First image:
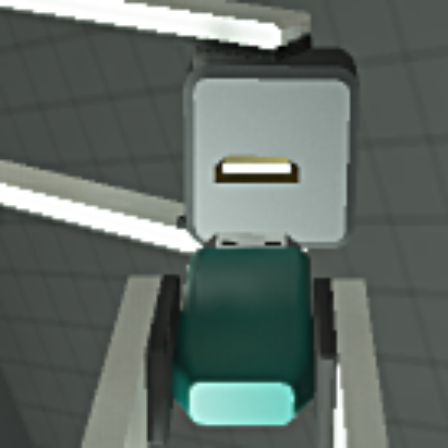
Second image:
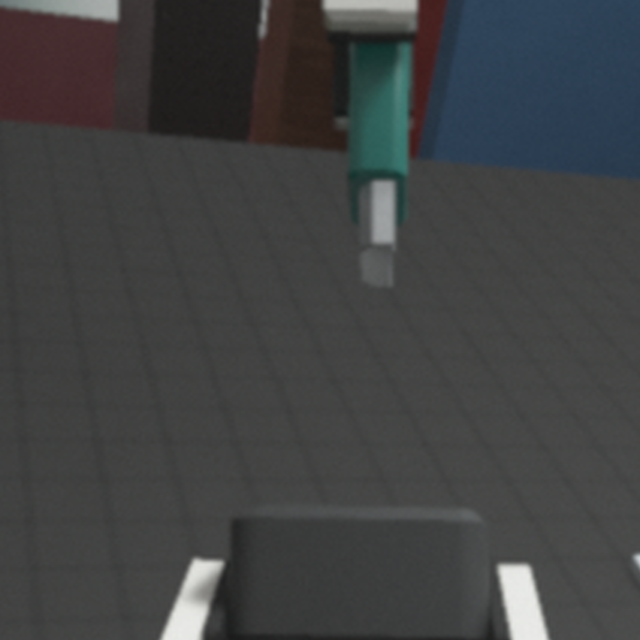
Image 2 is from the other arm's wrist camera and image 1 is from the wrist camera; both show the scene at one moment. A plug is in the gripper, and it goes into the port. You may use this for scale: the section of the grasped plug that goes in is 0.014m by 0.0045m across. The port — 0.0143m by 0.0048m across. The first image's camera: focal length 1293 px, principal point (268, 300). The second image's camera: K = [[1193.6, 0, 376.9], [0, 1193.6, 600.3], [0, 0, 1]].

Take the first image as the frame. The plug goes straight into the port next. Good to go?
Yes. It's lined up and straight, so push it straight in.
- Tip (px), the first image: (251, 246)
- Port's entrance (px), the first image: (256, 169)
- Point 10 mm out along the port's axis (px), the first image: (255, 189)
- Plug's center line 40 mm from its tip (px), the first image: (243, 375)
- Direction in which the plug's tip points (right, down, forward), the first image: [0.01, -0.41, 0.91]
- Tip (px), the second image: (376, 266)
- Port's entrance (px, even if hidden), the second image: (370, 523)
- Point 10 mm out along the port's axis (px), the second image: (372, 448)
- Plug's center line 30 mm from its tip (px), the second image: (380, 58)
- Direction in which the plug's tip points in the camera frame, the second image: [-0.02, 0.99, -0.12]
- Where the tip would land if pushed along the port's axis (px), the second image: (370, 523)
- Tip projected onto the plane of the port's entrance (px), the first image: (256, 169)
